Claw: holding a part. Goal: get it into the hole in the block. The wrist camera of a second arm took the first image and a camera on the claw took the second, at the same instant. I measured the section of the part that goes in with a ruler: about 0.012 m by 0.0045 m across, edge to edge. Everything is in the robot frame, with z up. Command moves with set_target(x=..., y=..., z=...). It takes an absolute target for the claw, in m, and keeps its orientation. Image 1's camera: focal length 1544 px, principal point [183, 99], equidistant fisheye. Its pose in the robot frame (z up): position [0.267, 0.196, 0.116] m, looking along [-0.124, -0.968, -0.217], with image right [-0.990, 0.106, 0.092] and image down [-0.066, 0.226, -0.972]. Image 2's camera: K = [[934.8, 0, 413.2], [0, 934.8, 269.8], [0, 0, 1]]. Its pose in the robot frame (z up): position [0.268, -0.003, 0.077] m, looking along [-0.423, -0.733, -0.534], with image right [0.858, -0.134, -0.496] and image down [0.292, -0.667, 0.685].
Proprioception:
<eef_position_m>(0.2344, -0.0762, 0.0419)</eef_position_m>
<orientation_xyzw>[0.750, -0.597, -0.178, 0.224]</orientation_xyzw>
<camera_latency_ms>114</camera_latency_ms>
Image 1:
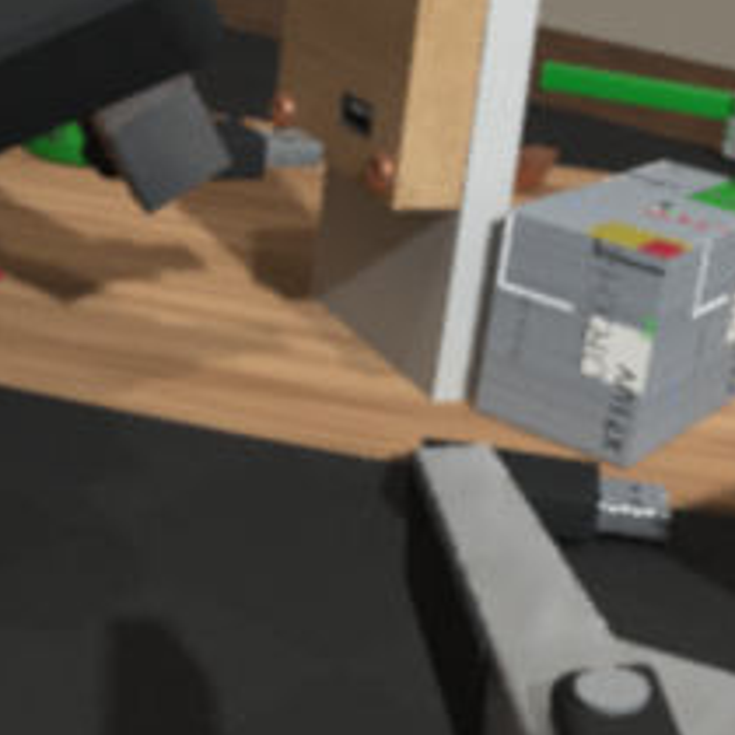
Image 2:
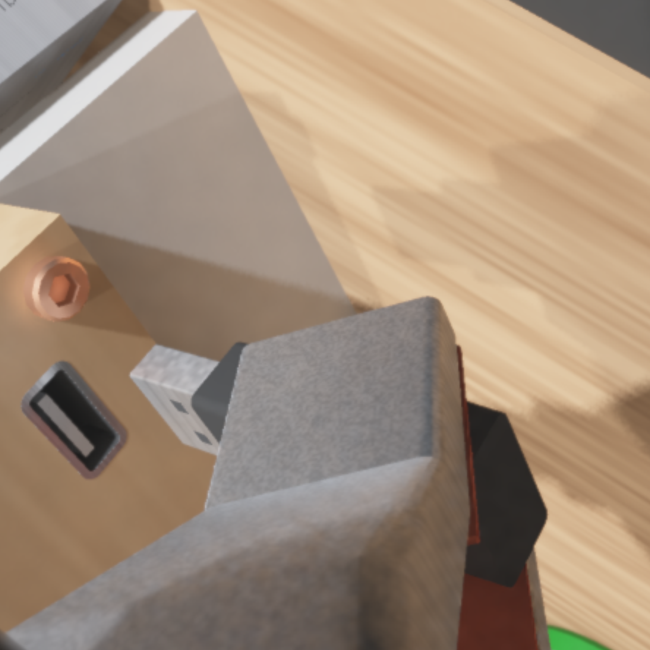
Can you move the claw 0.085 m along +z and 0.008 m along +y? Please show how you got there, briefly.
Now at (0.2344, -0.0762, 0.0419)
Move by (0.0000, 0.0080, 0.0850)
x: 0.2344 + 0.0000 = 0.2344
y: -0.0762 + 0.0080 = -0.0682
z: 0.0419 + 0.0850 = 0.1269
=> set_target(x=0.2344, y=-0.0682, z=0.1269)
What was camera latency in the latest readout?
114 ms
